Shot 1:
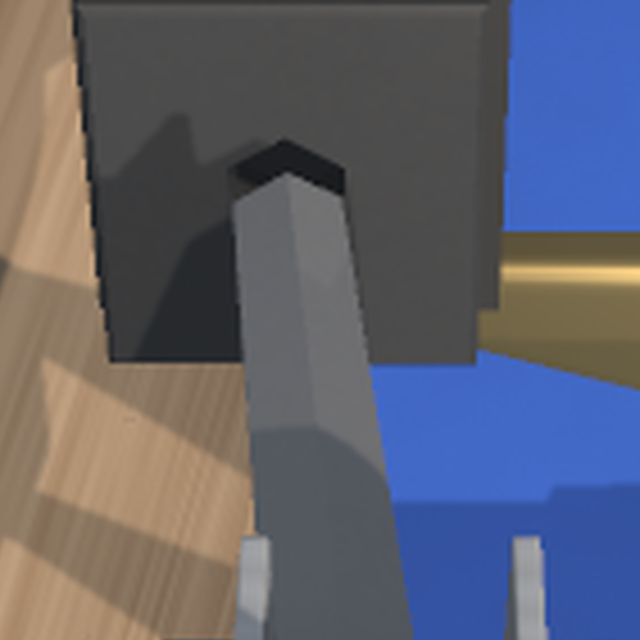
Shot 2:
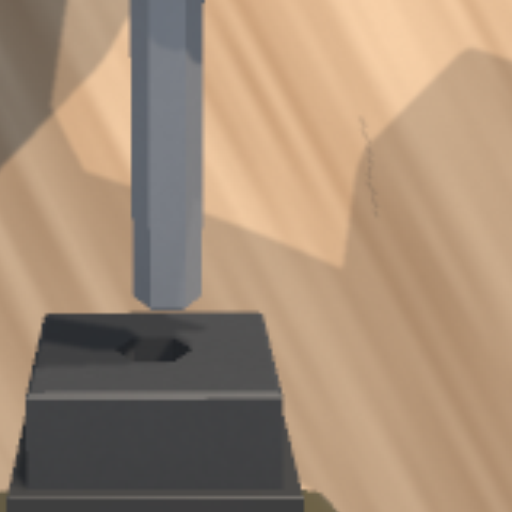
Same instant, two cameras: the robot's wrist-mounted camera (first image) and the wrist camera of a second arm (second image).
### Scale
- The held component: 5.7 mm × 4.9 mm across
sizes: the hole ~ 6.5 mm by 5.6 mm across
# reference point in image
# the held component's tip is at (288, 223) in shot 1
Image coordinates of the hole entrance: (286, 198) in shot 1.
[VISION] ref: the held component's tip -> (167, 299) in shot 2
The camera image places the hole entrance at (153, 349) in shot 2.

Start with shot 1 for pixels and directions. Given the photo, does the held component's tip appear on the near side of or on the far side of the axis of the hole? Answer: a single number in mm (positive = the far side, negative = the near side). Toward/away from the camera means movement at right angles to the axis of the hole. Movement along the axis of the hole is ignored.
-1.2

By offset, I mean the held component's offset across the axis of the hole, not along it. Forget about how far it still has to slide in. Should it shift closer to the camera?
No

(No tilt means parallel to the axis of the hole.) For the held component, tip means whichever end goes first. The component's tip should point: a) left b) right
b

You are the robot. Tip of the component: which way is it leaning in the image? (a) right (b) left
b

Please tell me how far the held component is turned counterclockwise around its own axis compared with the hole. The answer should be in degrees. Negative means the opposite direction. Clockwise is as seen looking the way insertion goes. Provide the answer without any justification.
0
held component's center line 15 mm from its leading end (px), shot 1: (309, 410)
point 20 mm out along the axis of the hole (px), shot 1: (264, 443)
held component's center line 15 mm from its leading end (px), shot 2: (167, 125)
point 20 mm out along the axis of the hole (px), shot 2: (152, 113)
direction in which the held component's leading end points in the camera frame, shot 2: [0.01, 0.95, 0.30]
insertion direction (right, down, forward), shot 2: [0.01, 0.98, 0.20]
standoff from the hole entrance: 4.5 mm
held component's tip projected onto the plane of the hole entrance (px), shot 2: (167, 350)
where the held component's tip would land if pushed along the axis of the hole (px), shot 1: (292, 177)

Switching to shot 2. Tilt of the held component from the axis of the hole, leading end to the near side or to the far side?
far side

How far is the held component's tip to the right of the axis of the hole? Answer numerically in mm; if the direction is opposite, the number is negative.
1.2

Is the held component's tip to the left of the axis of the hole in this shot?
no
